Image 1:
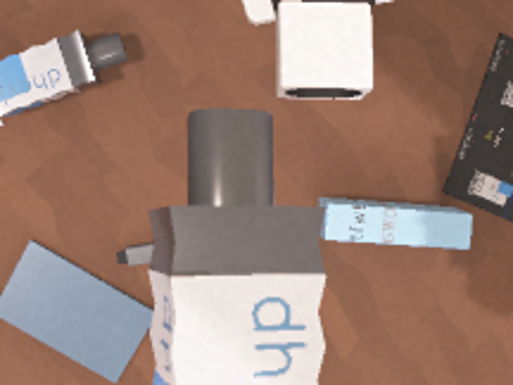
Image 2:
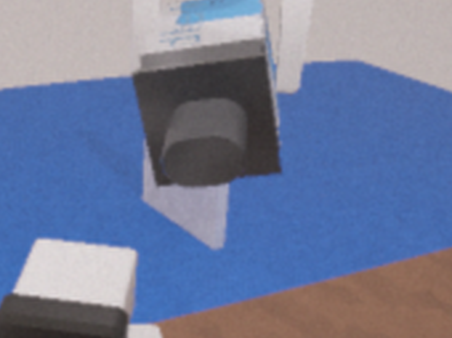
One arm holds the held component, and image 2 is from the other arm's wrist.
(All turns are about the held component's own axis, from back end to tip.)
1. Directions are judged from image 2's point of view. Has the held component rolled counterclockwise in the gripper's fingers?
Yes
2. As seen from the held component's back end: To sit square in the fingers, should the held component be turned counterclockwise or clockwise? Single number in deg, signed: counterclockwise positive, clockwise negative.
14
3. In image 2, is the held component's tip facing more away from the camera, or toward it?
Toward
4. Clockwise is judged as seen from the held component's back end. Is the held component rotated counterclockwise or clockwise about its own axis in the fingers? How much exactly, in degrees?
Clockwise, 14°
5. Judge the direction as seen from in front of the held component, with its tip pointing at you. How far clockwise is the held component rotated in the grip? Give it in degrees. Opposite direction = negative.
-14
